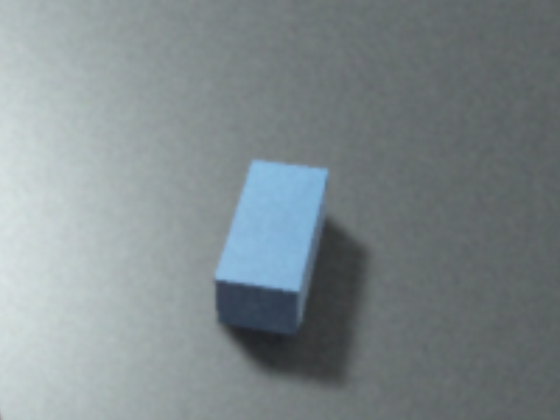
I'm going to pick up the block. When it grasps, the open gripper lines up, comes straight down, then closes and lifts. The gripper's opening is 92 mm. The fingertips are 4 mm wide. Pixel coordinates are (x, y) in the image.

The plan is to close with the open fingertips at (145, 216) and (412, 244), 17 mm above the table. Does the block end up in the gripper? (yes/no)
yes
